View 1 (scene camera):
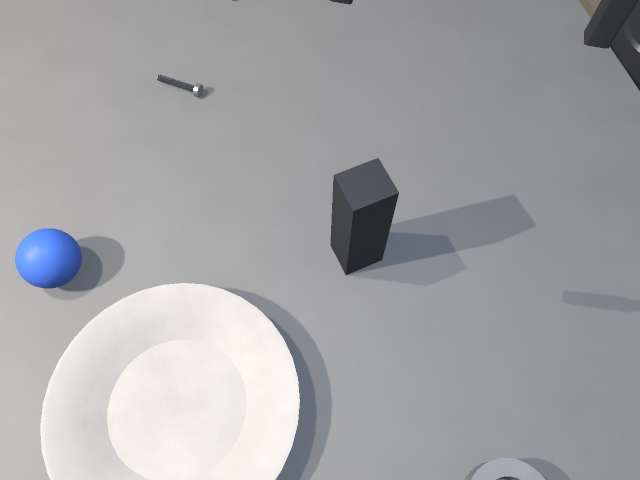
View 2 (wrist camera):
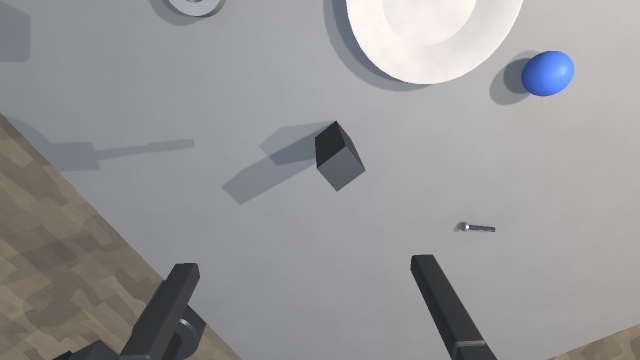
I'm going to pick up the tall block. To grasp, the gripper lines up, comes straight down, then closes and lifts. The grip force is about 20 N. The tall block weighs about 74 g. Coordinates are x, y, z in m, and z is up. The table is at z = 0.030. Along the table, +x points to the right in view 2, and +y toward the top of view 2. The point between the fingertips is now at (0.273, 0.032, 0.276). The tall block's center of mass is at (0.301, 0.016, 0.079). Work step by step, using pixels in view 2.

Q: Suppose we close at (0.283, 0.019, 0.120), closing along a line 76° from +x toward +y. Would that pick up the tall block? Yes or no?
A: Open fingertips: (309, 203) and (331, 116)
Their height above the table: 0.090 m
Way in: clear.
The fingers overlap it by 0.009 m from their tips.
They only catch its edge, so the first finger pushes it aside.
Answer: No
